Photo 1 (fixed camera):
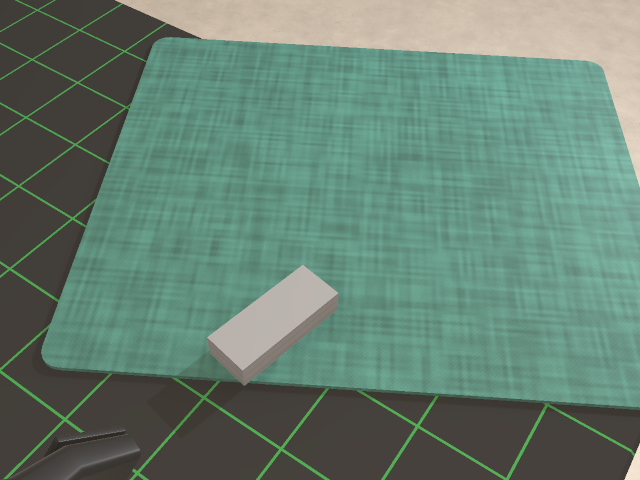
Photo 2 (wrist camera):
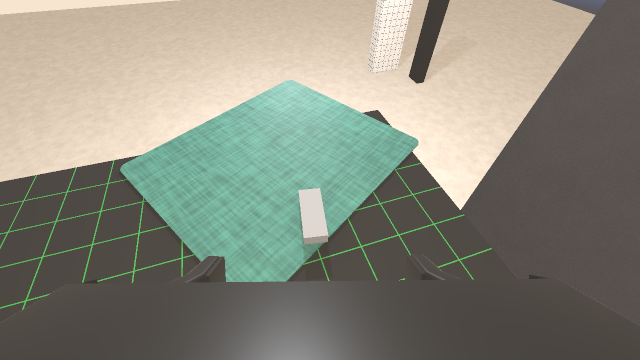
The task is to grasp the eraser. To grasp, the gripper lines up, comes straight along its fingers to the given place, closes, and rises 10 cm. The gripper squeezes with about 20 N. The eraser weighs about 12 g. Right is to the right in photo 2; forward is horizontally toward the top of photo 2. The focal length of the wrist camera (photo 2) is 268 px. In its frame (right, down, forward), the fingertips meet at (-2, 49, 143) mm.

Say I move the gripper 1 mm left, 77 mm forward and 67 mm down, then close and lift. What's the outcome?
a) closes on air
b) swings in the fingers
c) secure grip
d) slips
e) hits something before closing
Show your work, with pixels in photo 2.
Open fingertips: (263, 219) and (368, 218)
Their height above the table: 17 mm
Way in: clear.
The fingers overlap it by 3 mm from their tips.
Width at the pads: 22 mm
Once gripped, the pads press on it about 10° from head-on.
Weight: about 12 g
Center of mass: (312, 214)
The pads can hold that.
Answer: c

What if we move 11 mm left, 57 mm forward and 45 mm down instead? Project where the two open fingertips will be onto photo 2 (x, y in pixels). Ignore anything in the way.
(243, 225) and (363, 224)

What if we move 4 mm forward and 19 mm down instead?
(235, 279) and (396, 277)
